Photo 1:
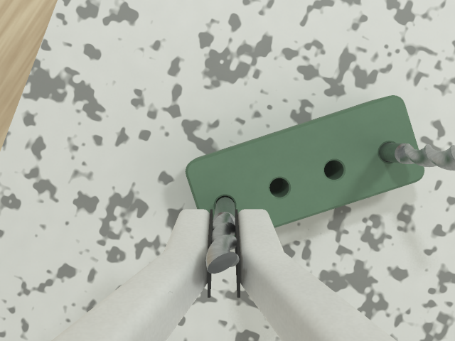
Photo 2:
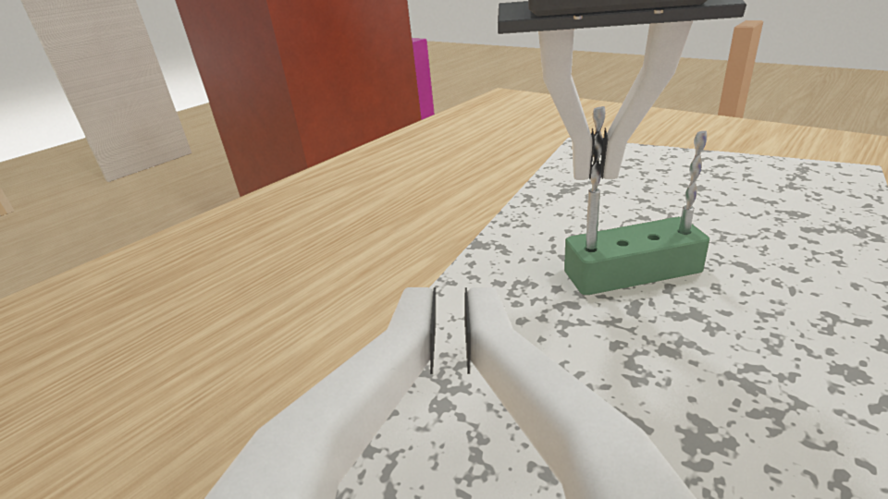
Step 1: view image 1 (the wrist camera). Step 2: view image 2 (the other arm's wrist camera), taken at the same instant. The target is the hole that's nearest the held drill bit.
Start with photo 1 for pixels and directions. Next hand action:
It's lined up and straight, so slide it straight in.
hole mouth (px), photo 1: (225, 205)
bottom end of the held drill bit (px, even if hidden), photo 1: (225, 206)
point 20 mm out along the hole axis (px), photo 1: (225, 213)
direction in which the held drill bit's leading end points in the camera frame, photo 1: [0.01, -0.06, 1.00]
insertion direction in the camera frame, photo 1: [0.00, -0.06, 1.00]
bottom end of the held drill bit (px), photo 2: (591, 247)
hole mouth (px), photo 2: (590, 248)
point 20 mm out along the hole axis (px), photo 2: (592, 221)
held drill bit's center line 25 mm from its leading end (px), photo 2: (593, 212)
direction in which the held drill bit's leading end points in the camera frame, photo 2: [0.09, 0.85, 0.52]
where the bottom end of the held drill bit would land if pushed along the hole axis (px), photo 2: (591, 248)
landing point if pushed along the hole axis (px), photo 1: (225, 205)
